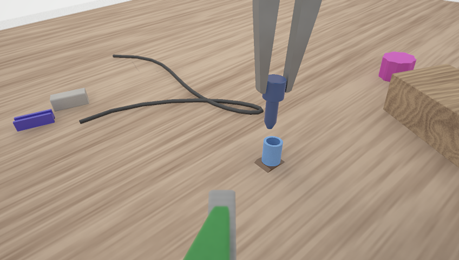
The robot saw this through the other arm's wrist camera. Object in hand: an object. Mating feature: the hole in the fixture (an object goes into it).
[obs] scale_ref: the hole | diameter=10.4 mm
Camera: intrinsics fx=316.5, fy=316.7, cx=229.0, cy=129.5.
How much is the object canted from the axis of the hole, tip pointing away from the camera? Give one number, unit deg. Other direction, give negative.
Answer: 1
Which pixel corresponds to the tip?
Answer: (269, 127)
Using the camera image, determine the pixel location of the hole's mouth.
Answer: (273, 141)
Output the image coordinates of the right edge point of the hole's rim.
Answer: (280, 142)
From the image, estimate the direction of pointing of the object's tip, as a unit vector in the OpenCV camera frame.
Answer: [-0.03, 0.84, 0.54]
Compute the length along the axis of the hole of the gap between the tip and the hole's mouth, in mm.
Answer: 8.4 mm
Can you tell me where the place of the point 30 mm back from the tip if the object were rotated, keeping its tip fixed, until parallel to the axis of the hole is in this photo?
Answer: (273, 89)
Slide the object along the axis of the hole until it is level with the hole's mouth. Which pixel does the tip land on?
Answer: (268, 137)
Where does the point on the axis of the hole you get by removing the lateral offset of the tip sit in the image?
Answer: (274, 131)
